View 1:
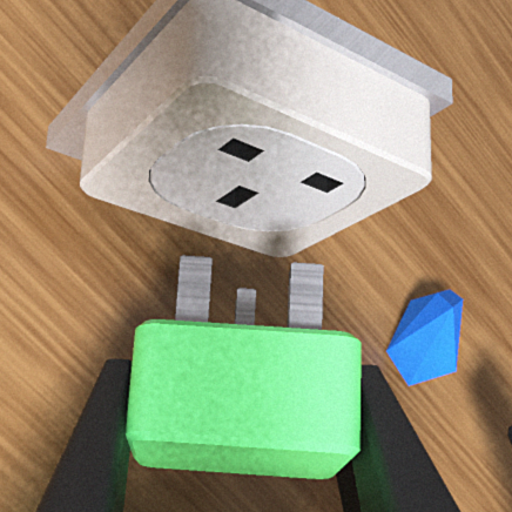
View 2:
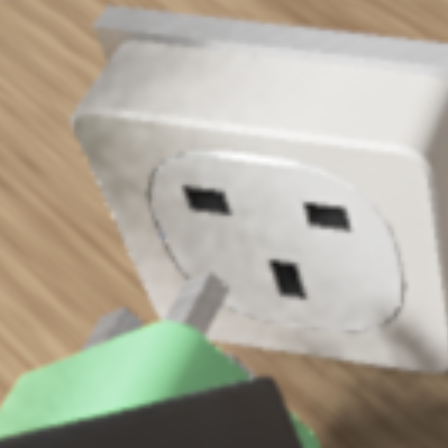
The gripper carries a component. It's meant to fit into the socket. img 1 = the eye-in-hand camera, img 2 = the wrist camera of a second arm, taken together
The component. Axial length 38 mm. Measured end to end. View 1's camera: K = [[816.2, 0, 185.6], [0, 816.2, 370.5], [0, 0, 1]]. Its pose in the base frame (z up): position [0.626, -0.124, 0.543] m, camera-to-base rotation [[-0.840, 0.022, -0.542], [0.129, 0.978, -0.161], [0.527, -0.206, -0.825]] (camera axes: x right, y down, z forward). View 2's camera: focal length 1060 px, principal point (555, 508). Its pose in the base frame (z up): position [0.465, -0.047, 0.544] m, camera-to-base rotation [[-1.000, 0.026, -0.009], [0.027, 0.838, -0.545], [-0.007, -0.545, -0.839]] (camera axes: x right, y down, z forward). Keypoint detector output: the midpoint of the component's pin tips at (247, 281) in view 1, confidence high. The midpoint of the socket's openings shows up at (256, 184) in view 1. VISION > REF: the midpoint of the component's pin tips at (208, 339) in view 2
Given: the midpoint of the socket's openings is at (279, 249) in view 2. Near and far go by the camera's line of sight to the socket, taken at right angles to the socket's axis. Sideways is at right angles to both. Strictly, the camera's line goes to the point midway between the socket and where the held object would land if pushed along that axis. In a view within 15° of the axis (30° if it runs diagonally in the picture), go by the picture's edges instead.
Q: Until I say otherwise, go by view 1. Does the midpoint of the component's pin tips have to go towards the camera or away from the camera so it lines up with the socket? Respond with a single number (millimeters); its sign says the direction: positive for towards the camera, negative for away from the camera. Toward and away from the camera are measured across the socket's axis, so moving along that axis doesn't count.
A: -4

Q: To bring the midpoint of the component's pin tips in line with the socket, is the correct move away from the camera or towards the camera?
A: away

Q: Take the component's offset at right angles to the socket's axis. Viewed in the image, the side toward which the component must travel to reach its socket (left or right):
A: Right

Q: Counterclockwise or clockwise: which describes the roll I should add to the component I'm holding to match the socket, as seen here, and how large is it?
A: Clockwise, 32°.

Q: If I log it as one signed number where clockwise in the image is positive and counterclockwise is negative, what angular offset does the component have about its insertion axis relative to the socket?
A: -32°
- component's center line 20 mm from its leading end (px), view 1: (243, 371)
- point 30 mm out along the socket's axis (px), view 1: (251, 309)
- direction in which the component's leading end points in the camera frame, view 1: [0.07, -0.96, 0.28]
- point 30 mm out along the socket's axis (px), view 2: (219, 374)
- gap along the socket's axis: 25 mm
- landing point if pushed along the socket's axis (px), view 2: (259, 236)
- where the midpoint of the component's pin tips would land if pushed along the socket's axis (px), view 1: (252, 175)

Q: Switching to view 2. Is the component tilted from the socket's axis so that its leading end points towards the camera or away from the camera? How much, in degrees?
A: 0 deg
